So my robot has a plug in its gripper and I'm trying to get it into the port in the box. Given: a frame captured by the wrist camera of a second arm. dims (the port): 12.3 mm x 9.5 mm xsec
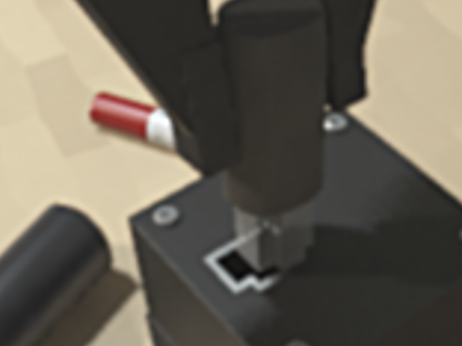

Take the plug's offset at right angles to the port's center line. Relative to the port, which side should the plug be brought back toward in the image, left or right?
Left
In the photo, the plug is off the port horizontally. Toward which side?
The right side
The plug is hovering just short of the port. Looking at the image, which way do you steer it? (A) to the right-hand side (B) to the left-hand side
B
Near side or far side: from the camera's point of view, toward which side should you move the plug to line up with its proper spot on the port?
Near side
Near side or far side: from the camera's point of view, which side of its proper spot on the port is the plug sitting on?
Far side
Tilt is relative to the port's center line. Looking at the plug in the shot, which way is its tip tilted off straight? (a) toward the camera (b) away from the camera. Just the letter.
a
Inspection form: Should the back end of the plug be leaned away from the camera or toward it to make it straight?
The back end should be leaned 3° toward the camera.
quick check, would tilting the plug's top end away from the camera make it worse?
yes
